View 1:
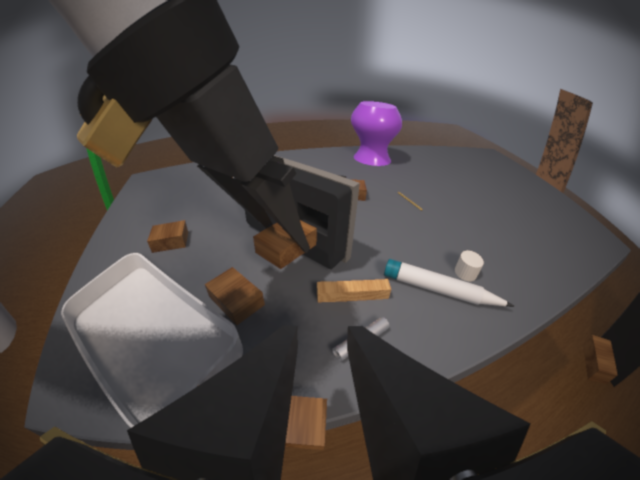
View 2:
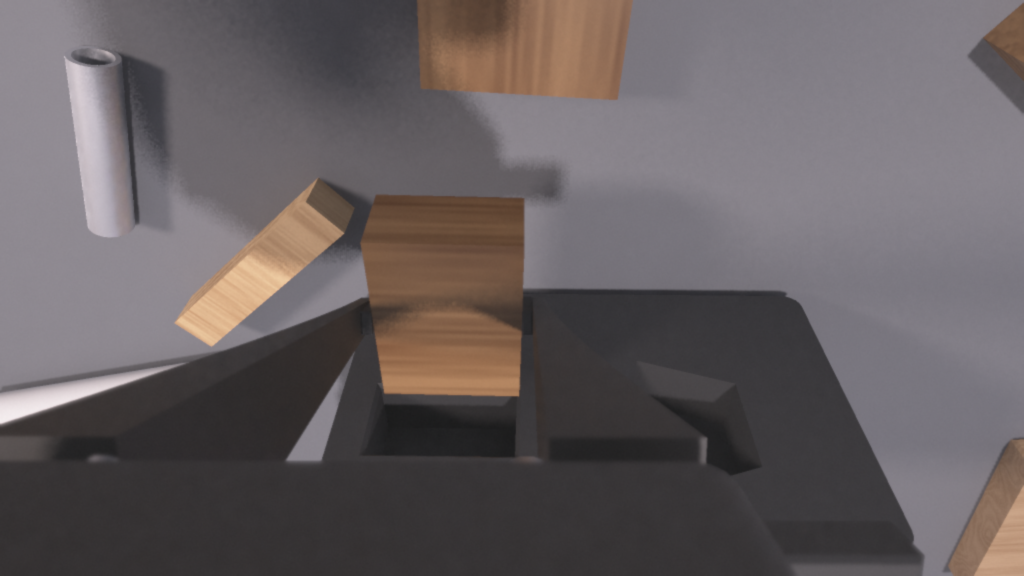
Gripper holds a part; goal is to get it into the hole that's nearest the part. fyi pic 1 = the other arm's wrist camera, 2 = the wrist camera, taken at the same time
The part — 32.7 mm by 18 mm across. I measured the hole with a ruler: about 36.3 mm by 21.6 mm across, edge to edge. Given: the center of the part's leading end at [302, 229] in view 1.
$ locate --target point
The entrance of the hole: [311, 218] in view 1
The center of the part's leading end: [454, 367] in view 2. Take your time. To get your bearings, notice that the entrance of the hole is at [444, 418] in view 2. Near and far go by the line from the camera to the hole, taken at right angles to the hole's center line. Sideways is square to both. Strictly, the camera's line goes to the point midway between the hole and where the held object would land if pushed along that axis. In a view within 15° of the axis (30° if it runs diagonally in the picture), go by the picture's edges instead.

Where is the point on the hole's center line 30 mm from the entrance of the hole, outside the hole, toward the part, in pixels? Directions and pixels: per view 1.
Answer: [289, 233]

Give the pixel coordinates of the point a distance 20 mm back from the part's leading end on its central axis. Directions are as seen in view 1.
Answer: [287, 239]

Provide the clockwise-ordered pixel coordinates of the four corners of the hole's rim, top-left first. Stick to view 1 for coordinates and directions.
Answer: [296, 202], [327, 215], [326, 235], [297, 221]

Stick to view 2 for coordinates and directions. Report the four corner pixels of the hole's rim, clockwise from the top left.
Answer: [380, 385], [517, 387], [515, 454], [363, 452]

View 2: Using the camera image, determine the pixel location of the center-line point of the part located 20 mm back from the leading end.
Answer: [451, 308]

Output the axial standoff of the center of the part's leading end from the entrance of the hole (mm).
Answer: 9

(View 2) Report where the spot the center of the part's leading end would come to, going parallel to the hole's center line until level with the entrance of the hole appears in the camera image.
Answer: [457, 393]

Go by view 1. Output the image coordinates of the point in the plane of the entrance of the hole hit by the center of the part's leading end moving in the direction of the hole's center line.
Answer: [309, 225]

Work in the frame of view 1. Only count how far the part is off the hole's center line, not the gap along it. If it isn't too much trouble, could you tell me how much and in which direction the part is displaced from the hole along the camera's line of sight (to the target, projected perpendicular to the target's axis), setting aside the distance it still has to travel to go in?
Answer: 8 mm away from the camera

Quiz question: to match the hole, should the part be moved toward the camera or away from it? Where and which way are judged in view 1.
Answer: Toward it

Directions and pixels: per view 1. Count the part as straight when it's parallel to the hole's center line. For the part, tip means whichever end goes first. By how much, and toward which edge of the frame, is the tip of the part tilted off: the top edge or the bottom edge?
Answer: 2.3° toward the bottom edge

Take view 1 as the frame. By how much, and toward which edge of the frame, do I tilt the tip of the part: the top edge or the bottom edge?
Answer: 2.3° toward the top edge

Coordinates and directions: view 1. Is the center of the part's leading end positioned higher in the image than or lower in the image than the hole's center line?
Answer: lower

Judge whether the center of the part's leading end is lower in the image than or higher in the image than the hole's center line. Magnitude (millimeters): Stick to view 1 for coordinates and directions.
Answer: 4 mm lower
